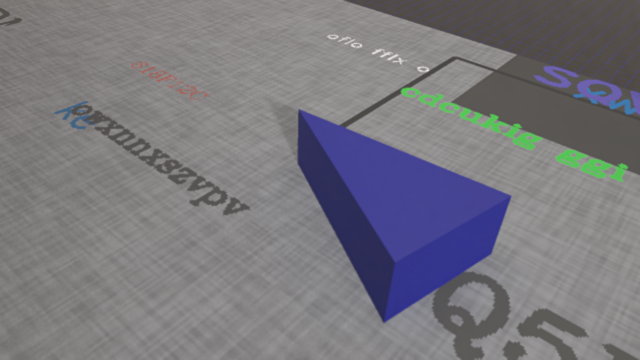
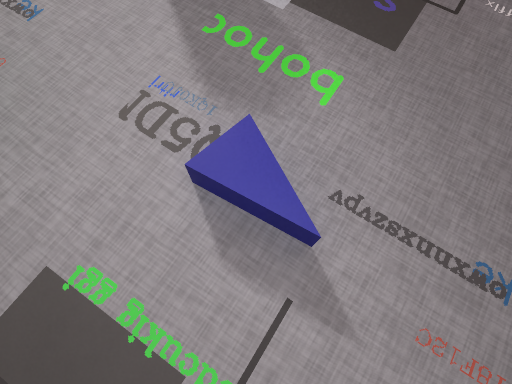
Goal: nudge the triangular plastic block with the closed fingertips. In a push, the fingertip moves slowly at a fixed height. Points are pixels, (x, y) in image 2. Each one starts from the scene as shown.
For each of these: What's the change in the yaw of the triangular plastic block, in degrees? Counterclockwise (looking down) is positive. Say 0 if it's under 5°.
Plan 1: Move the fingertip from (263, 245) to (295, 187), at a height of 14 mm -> 40
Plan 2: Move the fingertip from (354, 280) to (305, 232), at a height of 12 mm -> 0
